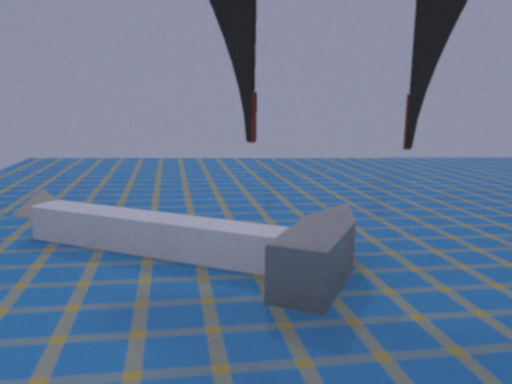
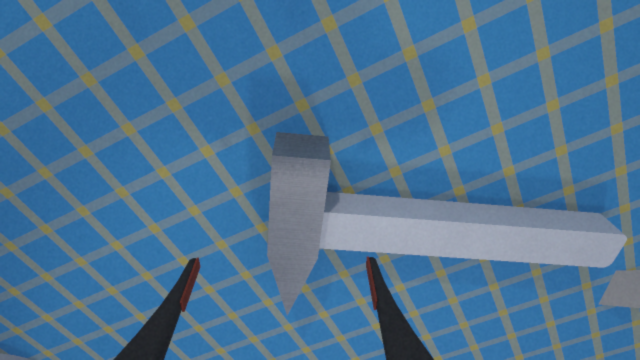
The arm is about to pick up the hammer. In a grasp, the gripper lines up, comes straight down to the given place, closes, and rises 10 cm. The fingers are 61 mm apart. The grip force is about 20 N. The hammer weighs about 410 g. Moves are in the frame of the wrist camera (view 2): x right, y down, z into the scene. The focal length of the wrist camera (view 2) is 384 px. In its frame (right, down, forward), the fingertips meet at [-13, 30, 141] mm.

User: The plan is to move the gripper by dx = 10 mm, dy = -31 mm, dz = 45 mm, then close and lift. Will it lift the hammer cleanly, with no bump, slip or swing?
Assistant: Yes
